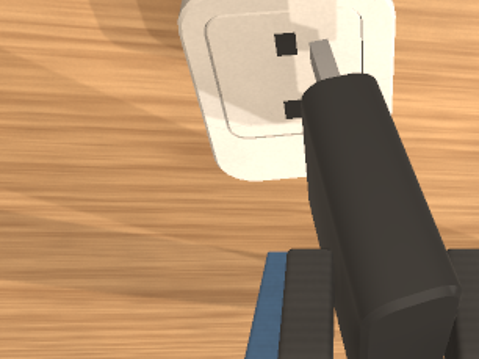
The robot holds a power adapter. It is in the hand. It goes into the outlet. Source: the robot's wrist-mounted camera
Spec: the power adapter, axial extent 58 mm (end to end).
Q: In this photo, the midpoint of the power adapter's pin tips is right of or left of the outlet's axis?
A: Right
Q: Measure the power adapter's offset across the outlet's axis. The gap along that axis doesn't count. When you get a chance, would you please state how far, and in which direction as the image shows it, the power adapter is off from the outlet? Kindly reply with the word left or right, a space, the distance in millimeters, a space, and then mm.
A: right 6.8 mm
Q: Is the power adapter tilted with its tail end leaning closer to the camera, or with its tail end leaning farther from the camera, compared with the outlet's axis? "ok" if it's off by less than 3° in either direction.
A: ok
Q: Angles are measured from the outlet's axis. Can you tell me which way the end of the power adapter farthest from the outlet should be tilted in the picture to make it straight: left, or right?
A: Left
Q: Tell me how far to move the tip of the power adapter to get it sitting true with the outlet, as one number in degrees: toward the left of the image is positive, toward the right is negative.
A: -11°
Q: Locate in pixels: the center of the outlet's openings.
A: (290,78)
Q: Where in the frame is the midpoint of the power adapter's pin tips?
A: (320,82)
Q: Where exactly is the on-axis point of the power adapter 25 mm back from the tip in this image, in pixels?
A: (349,177)
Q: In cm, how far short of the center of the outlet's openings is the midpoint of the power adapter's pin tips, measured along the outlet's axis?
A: 0.17 cm
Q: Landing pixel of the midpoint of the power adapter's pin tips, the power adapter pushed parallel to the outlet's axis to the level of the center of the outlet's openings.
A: (319,77)
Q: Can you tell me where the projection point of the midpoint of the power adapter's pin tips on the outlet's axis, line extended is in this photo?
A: (290,84)
